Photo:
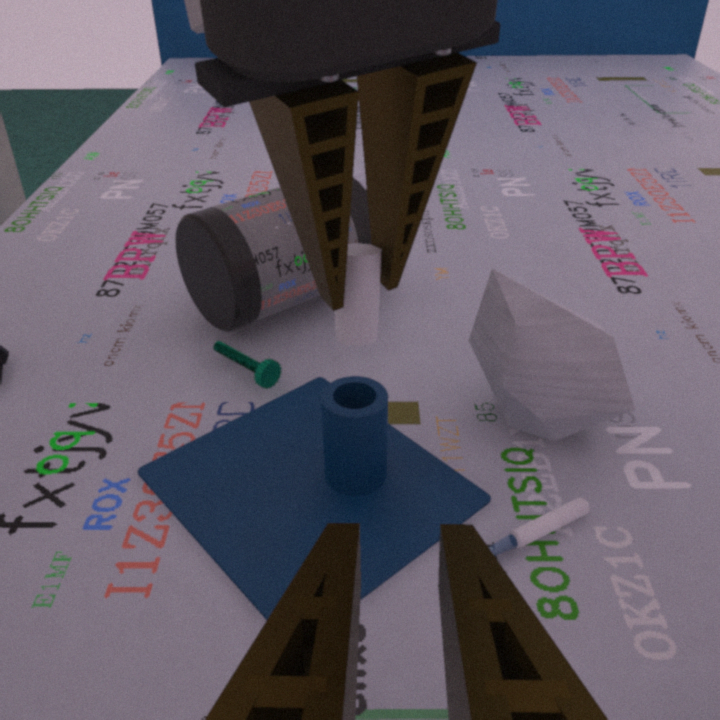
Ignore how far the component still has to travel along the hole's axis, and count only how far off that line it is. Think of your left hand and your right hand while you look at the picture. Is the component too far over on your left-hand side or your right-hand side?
It's too far over on the right-hand side.
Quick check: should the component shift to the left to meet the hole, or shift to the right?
It should shift to the left.
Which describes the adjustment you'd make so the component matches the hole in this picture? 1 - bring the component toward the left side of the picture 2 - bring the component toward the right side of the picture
1
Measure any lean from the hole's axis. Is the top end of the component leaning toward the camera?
No
